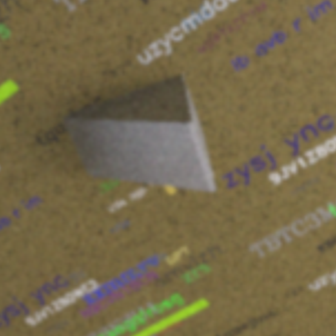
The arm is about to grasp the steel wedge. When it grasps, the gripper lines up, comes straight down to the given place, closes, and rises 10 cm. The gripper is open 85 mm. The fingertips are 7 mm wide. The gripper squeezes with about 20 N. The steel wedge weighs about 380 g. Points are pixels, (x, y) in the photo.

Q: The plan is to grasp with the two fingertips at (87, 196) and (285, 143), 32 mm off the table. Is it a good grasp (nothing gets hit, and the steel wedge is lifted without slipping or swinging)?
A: No
